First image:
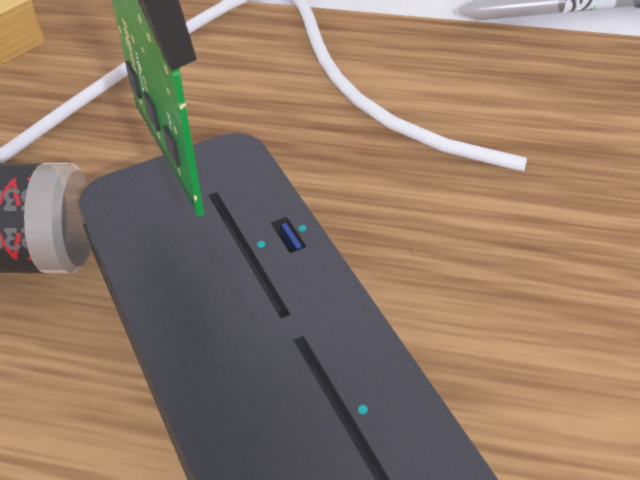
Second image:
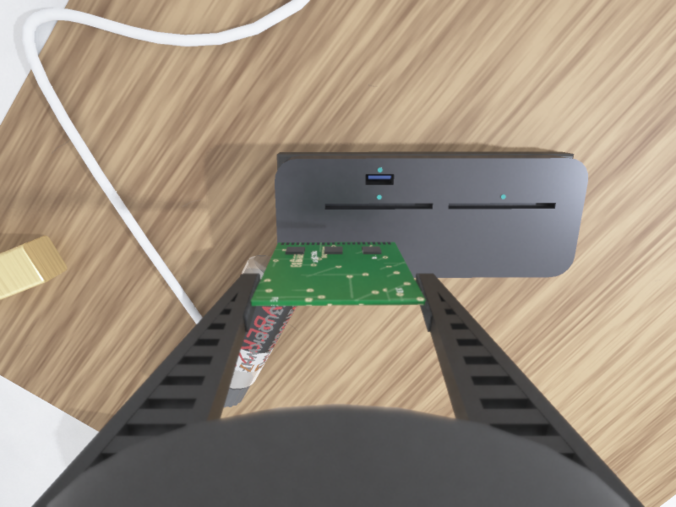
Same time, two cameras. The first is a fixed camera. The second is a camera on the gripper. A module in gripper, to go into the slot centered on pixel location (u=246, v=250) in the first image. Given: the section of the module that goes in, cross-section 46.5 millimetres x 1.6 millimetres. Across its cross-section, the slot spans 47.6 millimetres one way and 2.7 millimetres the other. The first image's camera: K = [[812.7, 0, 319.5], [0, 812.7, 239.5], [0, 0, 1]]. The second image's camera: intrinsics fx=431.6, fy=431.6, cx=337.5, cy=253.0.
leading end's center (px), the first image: (167, 156)
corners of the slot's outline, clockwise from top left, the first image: (207, 195), (217, 191), (290, 314), (280, 318)
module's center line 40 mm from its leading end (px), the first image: (138, 12)
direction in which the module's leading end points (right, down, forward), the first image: [0.01, 0.68, 0.73]
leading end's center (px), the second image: (336, 244)
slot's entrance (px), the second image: (378, 206)
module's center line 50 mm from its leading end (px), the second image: (337, 289)
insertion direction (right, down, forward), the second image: [-0.01, -0.31, 0.95]
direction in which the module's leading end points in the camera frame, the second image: [-0.01, -0.28, 0.96]
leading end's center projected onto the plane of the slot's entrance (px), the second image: (336, 230)
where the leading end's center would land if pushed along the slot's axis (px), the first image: (181, 218)
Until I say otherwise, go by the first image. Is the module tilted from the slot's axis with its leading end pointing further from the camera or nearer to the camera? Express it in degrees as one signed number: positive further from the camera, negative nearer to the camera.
0
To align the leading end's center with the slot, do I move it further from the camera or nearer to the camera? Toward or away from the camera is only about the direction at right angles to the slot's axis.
nearer
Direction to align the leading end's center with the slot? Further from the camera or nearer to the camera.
nearer
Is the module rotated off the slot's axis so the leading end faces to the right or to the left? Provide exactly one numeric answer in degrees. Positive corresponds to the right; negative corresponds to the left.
-1
